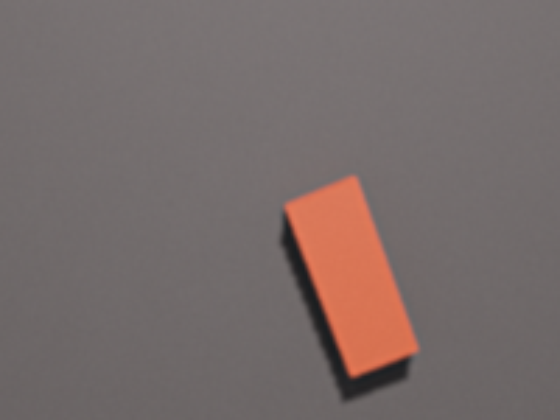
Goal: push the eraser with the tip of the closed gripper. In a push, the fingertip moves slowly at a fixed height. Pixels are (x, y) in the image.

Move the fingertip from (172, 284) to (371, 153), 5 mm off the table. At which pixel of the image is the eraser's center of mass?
(351, 277)

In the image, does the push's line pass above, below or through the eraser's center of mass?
Above it

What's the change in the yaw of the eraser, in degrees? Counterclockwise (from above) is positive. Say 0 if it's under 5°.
-54
